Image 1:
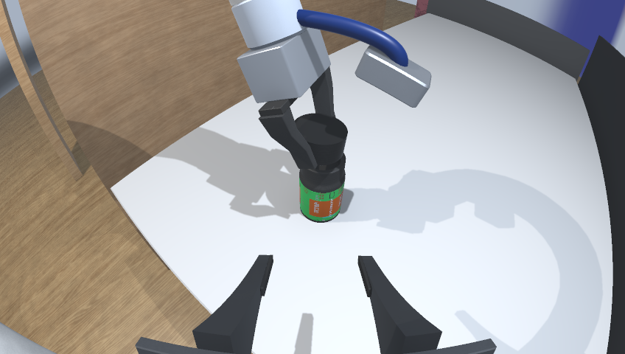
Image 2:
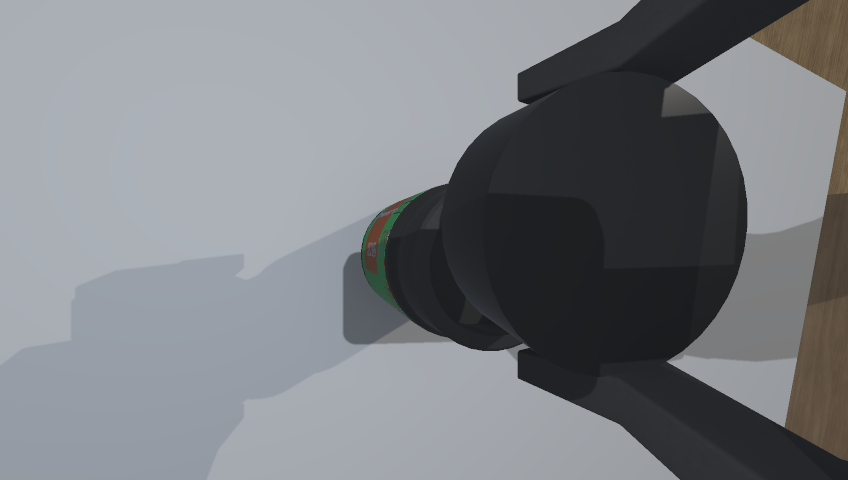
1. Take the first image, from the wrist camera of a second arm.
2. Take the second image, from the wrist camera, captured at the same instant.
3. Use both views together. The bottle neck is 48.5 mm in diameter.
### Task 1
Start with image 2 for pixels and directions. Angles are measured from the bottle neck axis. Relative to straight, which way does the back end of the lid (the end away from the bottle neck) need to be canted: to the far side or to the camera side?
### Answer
Far side
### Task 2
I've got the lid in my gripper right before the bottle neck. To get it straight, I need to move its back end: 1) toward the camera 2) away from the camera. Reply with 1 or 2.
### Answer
2
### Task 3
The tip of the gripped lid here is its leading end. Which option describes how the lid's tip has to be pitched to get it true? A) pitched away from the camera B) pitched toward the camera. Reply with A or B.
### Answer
B
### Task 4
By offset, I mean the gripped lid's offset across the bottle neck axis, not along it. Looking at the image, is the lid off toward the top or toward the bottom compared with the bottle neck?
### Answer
It's off toward the top of the image.
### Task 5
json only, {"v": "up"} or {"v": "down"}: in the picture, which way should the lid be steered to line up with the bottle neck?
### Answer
{"v": "down"}
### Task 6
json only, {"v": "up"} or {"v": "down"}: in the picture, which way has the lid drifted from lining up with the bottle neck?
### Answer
{"v": "up"}
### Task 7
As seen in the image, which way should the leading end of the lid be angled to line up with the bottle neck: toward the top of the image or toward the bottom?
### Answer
bottom
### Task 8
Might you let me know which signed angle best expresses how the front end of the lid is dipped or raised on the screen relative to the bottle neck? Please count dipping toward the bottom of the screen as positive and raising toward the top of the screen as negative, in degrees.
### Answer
-5°
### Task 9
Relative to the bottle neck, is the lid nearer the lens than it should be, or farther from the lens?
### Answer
Farther
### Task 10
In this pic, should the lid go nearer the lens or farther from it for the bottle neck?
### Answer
Nearer
